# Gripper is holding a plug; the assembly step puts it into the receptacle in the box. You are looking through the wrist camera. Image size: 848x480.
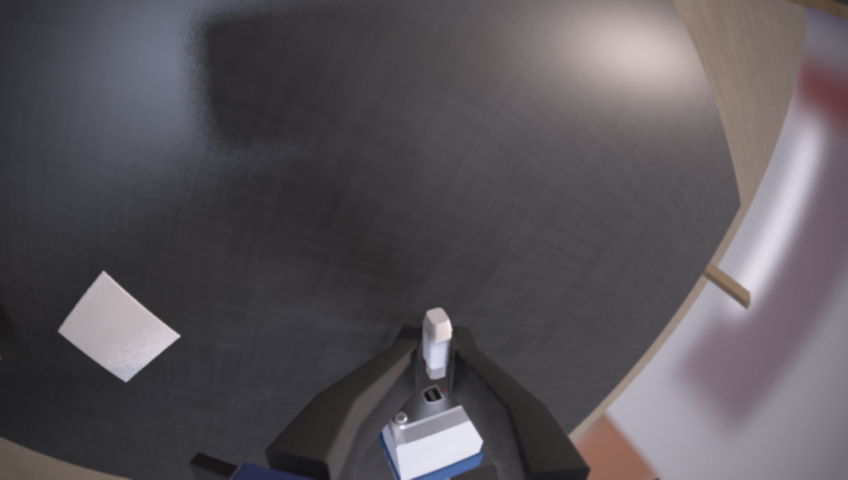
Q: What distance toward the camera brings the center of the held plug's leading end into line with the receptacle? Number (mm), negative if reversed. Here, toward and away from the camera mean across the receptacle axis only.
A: 7.5
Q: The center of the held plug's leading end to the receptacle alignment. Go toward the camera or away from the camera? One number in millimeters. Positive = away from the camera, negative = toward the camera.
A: -7.5
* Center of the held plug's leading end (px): [435, 372]
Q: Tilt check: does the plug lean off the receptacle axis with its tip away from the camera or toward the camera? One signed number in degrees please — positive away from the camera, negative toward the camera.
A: 0.9
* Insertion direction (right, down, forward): [-0.01, 0.84, 0.53]
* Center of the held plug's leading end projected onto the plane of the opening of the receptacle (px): [434, 383]
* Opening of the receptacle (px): [432, 394]
